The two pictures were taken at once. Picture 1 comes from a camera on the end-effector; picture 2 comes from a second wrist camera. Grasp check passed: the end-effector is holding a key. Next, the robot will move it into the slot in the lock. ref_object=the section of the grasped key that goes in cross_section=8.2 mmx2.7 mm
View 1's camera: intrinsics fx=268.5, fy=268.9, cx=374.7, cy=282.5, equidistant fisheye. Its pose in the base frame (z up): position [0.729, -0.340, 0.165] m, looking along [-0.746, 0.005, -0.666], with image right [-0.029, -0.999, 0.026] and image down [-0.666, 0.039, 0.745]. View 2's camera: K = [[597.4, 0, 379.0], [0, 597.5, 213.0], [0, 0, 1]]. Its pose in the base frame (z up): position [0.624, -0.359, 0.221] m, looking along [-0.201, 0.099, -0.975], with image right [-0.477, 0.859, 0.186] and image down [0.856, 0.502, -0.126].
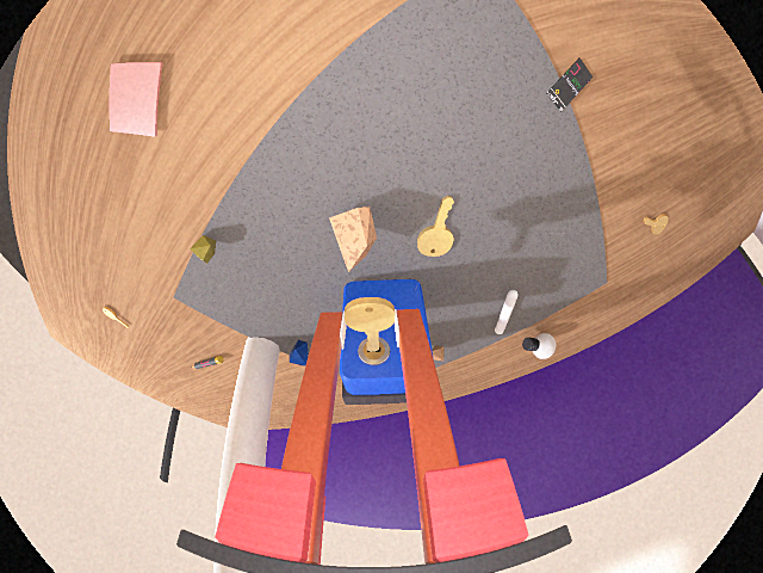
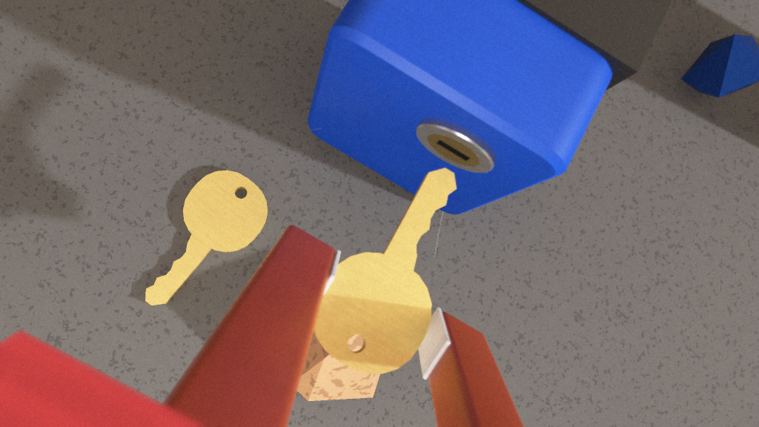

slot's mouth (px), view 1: (373, 349)
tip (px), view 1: (372, 349)
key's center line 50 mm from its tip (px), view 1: (368, 300)
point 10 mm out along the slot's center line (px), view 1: (373, 342)
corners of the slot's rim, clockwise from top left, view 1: (367, 347), (380, 347), (380, 351), (367, 352)
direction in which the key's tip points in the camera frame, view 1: [0.03, 0.67, 0.75]
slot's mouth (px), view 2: (453, 150)
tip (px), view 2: (448, 171)
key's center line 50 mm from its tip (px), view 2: (344, 363)
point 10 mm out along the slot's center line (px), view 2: (434, 185)
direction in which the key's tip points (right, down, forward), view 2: [0.48, -0.86, 0.20]
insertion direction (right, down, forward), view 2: [0.48, -0.86, 0.20]
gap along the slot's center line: 6.5 mm
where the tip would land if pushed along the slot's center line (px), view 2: (460, 148)
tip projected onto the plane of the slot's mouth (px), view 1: (372, 354)
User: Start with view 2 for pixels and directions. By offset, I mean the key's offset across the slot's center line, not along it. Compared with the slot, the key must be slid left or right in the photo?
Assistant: Left
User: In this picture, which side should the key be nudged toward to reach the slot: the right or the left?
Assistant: It should be nudged toward the left.
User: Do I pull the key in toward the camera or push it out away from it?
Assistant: Push it out away from the camera, 3.2 mm.
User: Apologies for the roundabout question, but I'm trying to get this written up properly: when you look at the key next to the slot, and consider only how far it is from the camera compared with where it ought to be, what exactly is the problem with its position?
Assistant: It's too close to the camera
